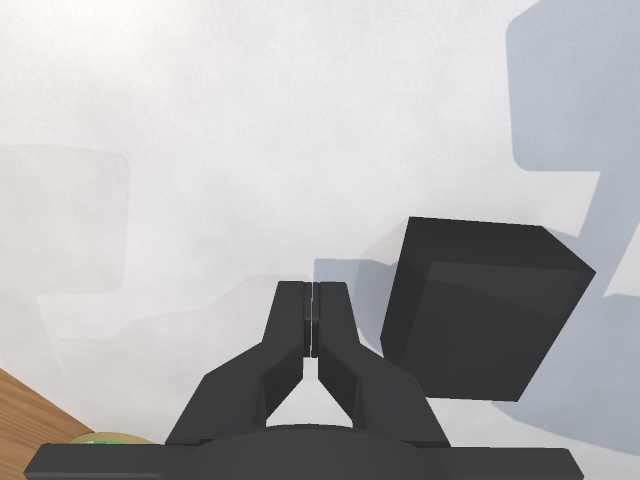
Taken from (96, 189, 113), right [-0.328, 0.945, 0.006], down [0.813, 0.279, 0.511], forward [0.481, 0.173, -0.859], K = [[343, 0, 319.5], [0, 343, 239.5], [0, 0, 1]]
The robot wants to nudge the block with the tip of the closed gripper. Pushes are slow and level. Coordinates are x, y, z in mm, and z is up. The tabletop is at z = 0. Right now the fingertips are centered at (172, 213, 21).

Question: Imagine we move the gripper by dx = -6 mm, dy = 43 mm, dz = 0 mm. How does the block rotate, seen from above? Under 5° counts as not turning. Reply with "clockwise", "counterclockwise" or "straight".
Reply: straight

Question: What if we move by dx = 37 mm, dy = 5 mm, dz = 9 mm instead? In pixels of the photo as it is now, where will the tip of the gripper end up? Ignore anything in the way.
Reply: (293, 390)
